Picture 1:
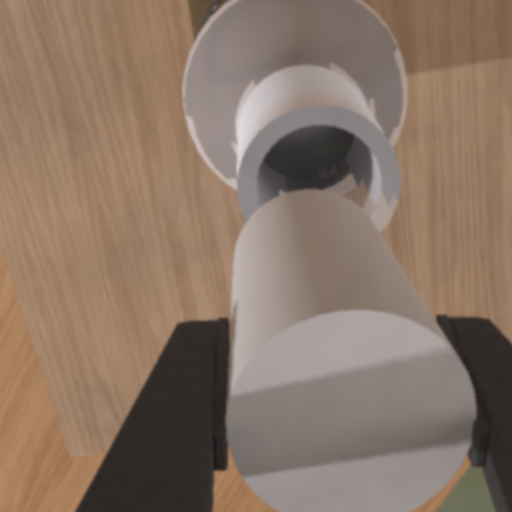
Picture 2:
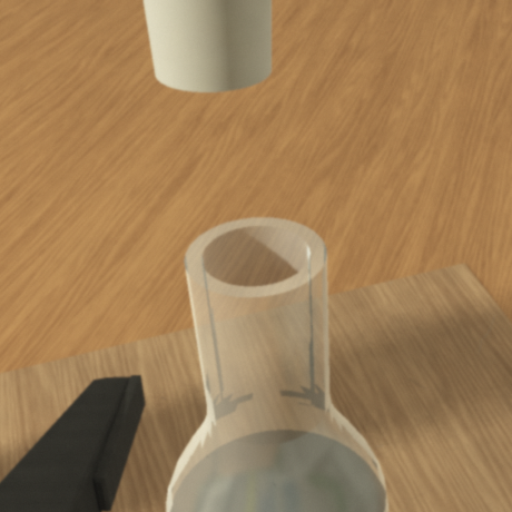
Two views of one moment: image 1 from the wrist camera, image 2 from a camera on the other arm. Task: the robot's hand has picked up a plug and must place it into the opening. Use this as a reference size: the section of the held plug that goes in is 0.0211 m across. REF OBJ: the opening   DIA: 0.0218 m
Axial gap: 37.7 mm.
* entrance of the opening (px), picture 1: [318, 186]
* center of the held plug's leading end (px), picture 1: [308, 261]
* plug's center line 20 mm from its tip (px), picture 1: [326, 327]
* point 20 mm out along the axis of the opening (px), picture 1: [329, 225]
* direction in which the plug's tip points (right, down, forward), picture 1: [-0.03, -0.34, 0.94]
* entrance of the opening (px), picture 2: [255, 254]
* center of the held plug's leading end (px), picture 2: [213, 70]
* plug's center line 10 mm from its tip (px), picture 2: [208, 10]
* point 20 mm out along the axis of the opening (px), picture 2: [248, 164]
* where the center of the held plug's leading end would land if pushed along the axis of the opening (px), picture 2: [233, 253]
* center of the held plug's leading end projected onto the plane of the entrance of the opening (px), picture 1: [293, 178]
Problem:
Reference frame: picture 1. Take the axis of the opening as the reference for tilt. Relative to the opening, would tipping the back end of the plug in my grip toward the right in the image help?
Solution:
No
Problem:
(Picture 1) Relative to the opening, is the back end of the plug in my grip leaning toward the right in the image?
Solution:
Yes
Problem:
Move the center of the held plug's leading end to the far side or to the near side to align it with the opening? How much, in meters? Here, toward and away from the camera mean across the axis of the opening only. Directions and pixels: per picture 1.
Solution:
0.002 m to the far side
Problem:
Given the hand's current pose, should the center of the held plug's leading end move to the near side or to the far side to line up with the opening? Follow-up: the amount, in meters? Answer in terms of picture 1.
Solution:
0.002 m to the far side
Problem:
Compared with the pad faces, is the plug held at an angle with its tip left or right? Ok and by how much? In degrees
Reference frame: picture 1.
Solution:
1 deg left
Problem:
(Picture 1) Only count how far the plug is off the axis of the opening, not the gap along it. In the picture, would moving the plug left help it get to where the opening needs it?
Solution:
No
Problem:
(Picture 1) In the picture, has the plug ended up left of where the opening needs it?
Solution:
Yes
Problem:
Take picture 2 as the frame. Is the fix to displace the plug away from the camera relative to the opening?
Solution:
No
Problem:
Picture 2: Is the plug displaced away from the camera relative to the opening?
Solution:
Yes
